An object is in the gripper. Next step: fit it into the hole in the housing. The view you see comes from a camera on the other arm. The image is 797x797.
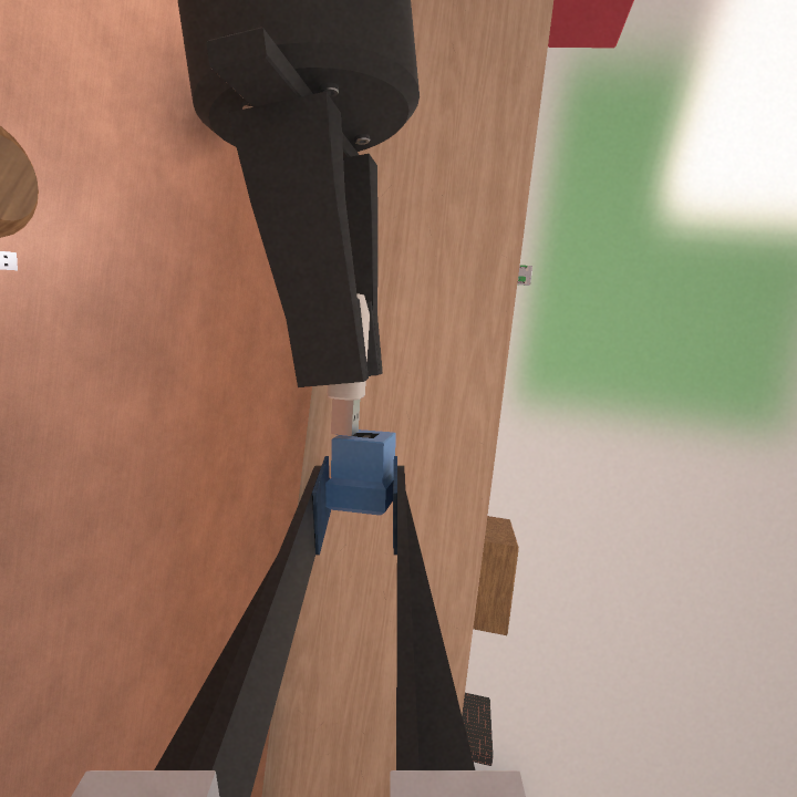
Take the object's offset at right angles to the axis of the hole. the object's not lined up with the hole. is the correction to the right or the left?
to the right

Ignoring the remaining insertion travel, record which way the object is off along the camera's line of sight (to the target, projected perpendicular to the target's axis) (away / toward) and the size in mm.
Toward, 4.5 mm
